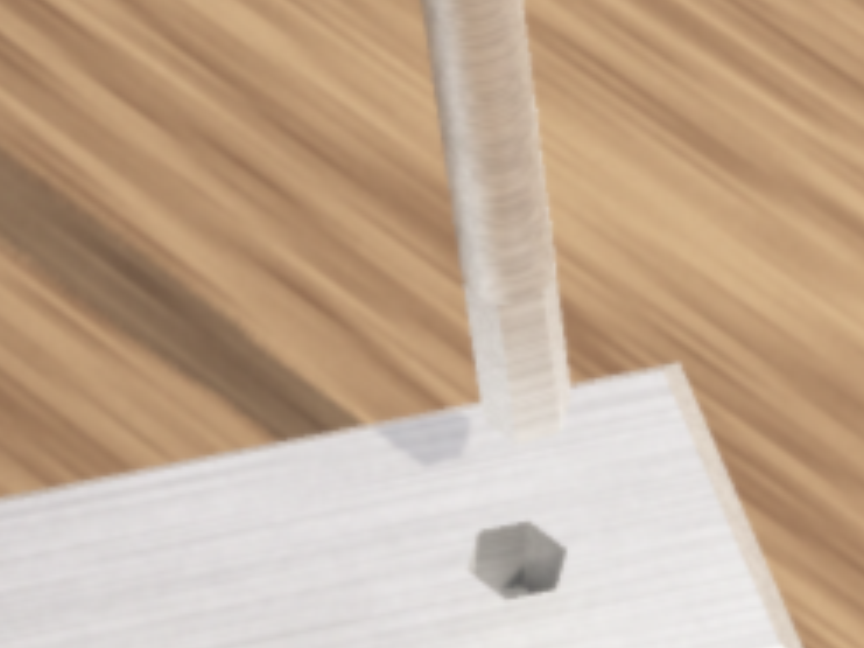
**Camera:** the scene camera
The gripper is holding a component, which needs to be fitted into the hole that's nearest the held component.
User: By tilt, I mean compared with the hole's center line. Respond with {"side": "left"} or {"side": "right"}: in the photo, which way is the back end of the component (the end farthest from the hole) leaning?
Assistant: {"side": "left"}

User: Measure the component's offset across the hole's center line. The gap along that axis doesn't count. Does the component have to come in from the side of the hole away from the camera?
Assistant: Yes

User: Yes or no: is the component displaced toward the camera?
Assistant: No

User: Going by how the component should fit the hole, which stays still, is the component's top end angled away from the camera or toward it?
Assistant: The top end is angled 2.7 degrees toward the camera.

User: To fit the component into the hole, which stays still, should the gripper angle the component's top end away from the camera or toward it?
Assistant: Angle the top end 2.7 degrees away from the camera.
